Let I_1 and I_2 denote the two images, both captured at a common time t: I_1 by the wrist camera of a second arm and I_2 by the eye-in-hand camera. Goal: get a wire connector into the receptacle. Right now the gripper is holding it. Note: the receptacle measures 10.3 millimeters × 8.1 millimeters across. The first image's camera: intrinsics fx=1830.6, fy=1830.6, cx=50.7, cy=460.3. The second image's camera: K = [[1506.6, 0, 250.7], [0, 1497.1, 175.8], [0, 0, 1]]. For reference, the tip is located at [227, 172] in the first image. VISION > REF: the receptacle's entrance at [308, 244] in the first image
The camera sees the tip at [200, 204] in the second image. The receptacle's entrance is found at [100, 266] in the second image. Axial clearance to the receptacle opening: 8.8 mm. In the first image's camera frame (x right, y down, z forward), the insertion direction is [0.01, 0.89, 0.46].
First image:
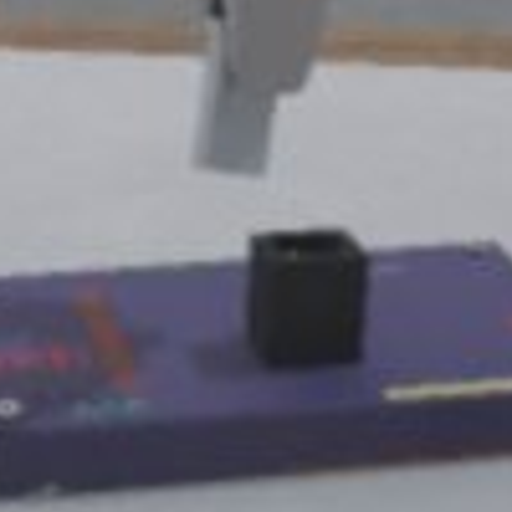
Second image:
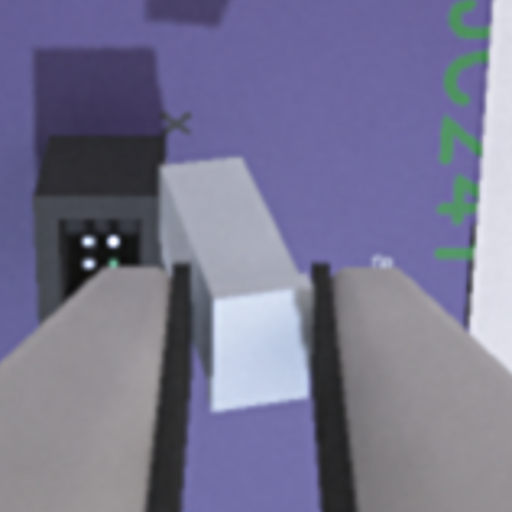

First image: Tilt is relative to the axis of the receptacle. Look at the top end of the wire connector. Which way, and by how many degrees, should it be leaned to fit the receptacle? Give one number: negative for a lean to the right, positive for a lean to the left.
+6°

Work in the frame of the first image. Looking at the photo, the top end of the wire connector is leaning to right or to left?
right

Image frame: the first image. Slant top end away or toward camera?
toward

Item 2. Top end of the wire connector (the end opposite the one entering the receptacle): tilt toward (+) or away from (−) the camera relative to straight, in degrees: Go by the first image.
-15°

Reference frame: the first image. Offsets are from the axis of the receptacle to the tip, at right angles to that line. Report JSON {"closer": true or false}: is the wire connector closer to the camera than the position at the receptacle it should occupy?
{"closer": false}

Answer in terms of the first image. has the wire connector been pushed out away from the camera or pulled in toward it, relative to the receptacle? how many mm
pushed out away from the camera, 6.7 mm

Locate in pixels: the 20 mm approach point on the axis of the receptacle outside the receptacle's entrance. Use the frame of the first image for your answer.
[315, 114]

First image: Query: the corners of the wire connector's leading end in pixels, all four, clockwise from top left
[190, 166], [251, 173], [265, 177], [203, 171]

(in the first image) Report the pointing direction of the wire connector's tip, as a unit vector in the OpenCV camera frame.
[-0.12, 0.97, 0.22]

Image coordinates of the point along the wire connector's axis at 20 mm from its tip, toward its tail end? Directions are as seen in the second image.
[254, 333]

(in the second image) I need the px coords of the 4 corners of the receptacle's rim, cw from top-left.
[57, 219], [140, 218], [141, 312], [61, 312]

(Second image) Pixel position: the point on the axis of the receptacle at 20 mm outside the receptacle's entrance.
[86, 362]

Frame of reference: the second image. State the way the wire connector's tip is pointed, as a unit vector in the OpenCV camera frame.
[-0.25, -0.51, 0.82]

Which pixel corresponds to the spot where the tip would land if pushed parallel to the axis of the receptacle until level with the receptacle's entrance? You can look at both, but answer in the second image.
[199, 170]

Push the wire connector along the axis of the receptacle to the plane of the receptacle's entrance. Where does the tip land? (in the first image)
[226, 226]

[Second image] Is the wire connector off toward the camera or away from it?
toward

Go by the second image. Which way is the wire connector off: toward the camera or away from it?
Toward the camera, 11.1 mm.

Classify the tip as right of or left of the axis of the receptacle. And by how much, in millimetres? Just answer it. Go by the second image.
right, 9.1 mm

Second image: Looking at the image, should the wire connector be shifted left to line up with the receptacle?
Yes
